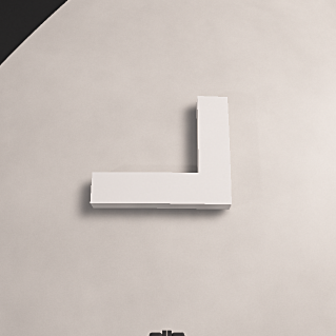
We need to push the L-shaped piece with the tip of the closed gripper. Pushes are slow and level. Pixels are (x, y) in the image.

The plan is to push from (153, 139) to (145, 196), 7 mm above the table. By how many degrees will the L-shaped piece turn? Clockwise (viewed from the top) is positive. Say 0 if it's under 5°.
-20
